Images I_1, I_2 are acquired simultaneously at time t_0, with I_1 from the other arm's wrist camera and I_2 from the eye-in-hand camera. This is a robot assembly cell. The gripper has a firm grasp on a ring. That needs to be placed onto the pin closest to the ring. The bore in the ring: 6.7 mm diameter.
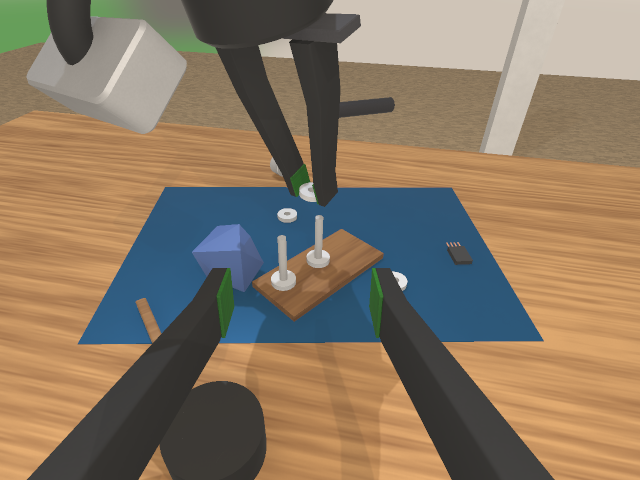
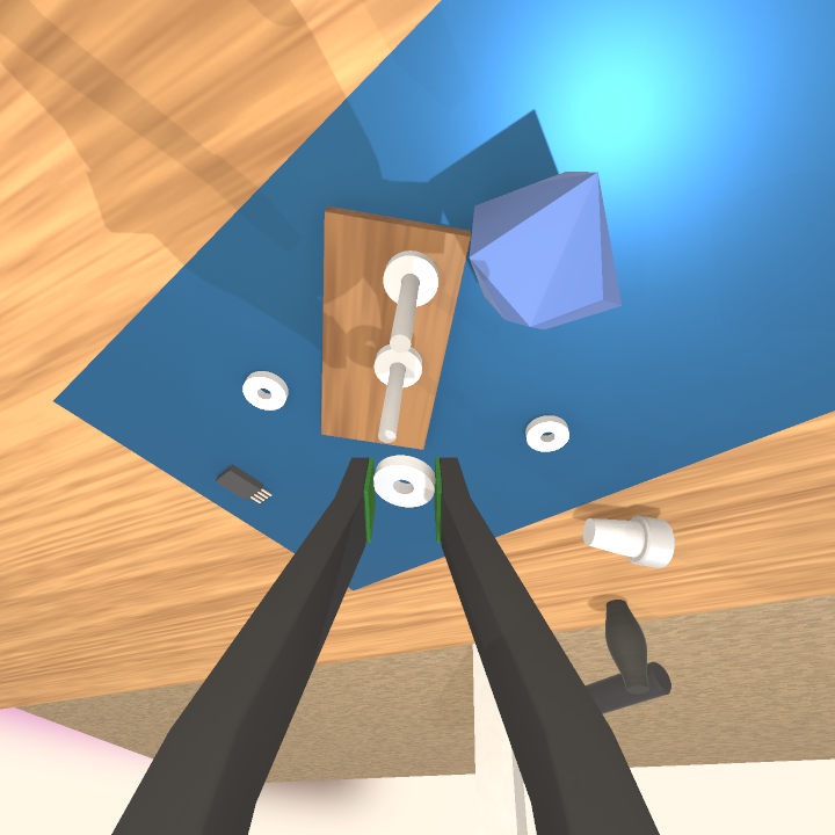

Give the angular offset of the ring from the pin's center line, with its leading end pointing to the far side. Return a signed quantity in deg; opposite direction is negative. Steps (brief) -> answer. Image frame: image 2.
If it were straight, the ring would be seen about 49° from end-on
It's seen about 49° from end-on
Its tail end leans 49 - 49 = 0°
So: 0

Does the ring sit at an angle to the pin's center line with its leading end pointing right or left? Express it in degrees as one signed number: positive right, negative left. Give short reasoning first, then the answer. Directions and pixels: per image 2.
Leading end at [405, 476]
10 mm back along its center line: [400, 500]
If it were straight, that would be at [403, 500]
The difference has a component of 3.0 px left
At about 3.25 px/mm, that's 3.0 / 3.25 = 0.9 mm
Its tail end leans asin(0.9 / 10) = 5° that way, so its leading end points right
So: 5

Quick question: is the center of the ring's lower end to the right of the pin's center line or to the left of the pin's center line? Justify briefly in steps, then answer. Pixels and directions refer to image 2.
Leading end at [405, 476], pin at [386, 436]
Gap along the axis ≈ 17.5 mm
Pushed straight on, it lands at [409, 438]
Its miss has a component of 23.1 px right
Scale that way ≈ 2.86 px/mm
Offset = 23.1 / 2.86 = 8.1 mm
So: right
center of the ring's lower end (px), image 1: [311, 194]
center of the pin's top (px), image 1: [319, 217]
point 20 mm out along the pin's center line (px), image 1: [319, 195]
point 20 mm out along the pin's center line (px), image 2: [379, 479]
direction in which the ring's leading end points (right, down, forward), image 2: [0.16, -0.64, 0.75]
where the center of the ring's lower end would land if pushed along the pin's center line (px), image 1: [311, 213]
